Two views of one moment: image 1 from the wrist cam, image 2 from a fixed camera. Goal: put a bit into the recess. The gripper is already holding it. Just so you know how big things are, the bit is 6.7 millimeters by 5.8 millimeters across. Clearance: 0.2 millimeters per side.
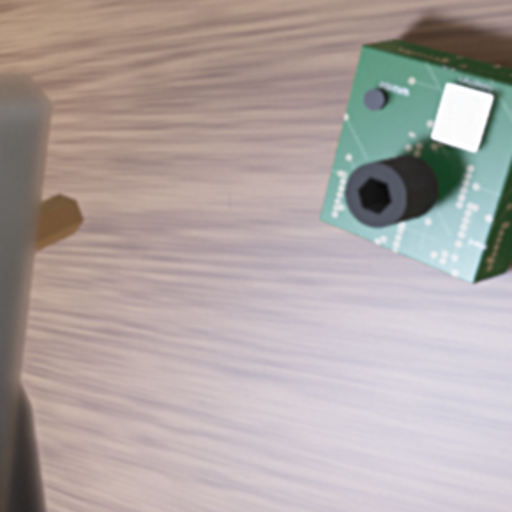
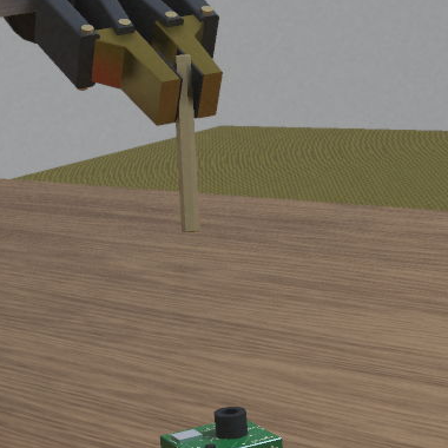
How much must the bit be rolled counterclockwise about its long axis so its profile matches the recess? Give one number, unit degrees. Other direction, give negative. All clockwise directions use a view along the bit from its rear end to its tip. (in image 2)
-1
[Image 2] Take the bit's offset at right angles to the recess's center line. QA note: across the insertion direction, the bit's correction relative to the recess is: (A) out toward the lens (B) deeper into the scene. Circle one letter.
B
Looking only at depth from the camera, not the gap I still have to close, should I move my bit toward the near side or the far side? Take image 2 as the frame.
Toward the far side.
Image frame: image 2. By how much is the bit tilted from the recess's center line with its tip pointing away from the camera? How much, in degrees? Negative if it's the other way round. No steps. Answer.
-9
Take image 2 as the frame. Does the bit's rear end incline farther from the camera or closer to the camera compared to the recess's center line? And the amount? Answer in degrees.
Farther, 9°
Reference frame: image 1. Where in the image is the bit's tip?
(68, 212)
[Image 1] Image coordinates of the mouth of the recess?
(374, 195)
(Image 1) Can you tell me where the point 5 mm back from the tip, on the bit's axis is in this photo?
(46, 223)
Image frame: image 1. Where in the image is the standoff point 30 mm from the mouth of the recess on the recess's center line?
(258, 225)
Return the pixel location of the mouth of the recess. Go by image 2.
(229, 411)
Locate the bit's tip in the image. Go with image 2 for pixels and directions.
(190, 231)
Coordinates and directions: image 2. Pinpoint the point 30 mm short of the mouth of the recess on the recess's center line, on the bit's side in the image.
(222, 336)
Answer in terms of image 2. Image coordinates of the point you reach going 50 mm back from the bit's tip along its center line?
(183, 93)
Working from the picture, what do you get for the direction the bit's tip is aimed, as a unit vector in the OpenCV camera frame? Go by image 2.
[0.07, 0.99, 0.13]
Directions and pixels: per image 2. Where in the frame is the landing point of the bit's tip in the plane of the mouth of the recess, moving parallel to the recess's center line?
(208, 418)
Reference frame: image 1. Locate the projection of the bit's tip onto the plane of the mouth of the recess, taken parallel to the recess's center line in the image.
(380, 141)
